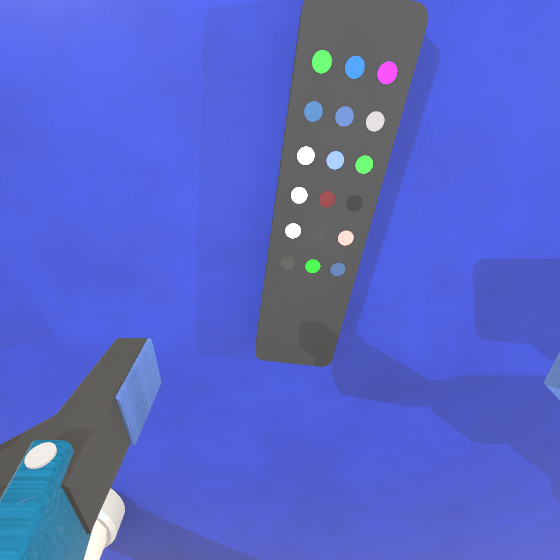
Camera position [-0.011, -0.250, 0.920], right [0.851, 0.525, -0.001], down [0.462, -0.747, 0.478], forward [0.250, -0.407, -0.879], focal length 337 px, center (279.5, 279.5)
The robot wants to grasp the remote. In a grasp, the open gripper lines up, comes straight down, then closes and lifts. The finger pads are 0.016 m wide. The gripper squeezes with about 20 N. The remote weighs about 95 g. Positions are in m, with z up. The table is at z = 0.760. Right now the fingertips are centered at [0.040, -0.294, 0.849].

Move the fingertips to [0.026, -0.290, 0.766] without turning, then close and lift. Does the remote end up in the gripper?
Yes

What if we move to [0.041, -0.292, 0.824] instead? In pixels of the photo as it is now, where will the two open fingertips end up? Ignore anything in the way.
[186, 308] and [508, 308]

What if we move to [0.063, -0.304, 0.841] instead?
[220, 392] and [556, 392]
